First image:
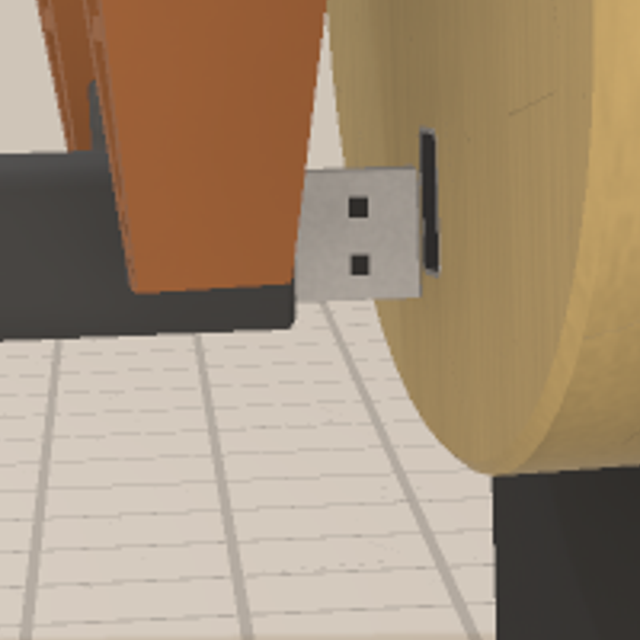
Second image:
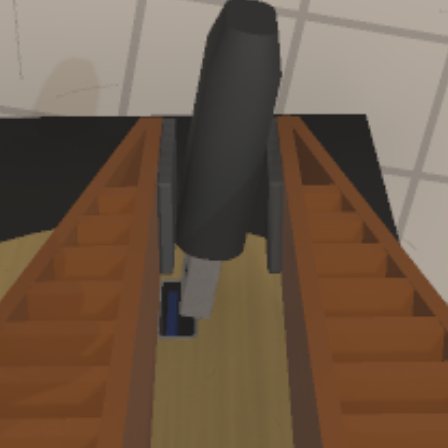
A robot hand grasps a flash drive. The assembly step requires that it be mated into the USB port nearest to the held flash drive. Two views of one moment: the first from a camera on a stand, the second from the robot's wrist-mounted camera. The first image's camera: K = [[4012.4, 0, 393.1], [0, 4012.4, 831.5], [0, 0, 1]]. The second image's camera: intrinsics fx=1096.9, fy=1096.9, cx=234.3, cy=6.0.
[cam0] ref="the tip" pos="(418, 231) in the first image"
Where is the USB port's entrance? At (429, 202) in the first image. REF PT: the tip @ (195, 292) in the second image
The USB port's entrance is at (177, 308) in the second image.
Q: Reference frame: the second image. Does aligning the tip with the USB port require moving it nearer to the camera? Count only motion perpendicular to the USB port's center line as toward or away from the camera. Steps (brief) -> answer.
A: The second image: tip at (195, 292), USB port at (177, 308)
The first image: tip at (418, 231), USB port at (429, 202)
Let g be the gap along the axis, d the offset away from the second image's camera, and s the offset to the right in the second image
s ≈ 2.7 mm
In the second image it looks 2.1 mm out along the axis: 0.78 g + 0.62 d - 0.01 s = 2.1
In the first image it looks 2.6 mm across the axis (down is positive): 1.0 d - 0.05 s = 2.6
Solving: g = 0.6 mm, d = 2.7 mm
So: Yes
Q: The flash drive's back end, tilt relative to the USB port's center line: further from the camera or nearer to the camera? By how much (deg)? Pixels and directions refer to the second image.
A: 1 deg nearer
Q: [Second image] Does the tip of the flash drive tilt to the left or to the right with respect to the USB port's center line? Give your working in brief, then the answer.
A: Tip at (195, 292)
30 mm back along its center line: (230, 121)
If it were straight, that would be at (191, 118)
The difference has a component of 38.1 px to the right
At about 7.1 px/mm, that's 38.1 / 7.1 = 5.4 mm
Its back end leans asin(5.4 / 30) = 10° that way, so its tip points to the left
So: Left
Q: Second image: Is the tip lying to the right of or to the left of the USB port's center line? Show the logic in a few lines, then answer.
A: Tip at (195, 292), USB port at (177, 308)
Gap along the axis ≈ 0.5 mm
Pushed straight in, it lands at (195, 295)
Its miss has a component of 17.8 px to the right
Scale that way ≈ 6.65 px/mm
Offset = 17.8 / 6.65 = 2.7 mm
So: Right
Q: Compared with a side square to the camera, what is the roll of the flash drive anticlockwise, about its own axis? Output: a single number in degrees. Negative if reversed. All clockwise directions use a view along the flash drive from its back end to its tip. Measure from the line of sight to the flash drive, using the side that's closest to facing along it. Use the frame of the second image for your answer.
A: 6
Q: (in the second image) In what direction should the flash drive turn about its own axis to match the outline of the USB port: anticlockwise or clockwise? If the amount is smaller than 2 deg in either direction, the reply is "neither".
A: neither
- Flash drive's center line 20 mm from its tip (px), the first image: (205, 239)
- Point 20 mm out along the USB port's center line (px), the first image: (219, 214)
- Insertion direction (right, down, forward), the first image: [0.97, -0.10, 0.24]
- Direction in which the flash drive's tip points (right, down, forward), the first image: [1.00, -0.05, 0.07]
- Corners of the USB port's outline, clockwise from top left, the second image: (162, 281), (195, 281), (194, 336), (158, 336)
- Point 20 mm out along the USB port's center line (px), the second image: (174, 193)
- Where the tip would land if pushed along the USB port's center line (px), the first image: (423, 231)
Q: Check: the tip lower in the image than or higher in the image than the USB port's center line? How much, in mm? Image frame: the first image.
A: 2.6 mm lower
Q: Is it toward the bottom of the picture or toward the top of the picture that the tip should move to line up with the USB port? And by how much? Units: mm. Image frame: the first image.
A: 2.6 mm up
